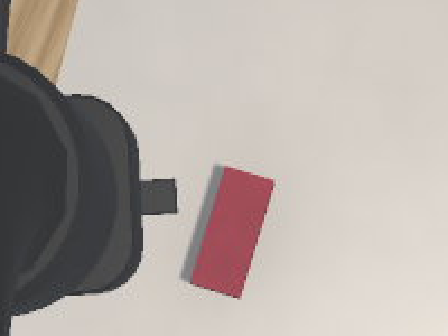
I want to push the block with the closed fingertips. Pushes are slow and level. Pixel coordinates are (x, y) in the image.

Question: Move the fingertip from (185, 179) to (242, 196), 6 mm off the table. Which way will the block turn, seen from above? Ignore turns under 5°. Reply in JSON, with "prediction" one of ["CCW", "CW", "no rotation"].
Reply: {"prediction": "CW"}

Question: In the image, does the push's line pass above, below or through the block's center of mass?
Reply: Above it
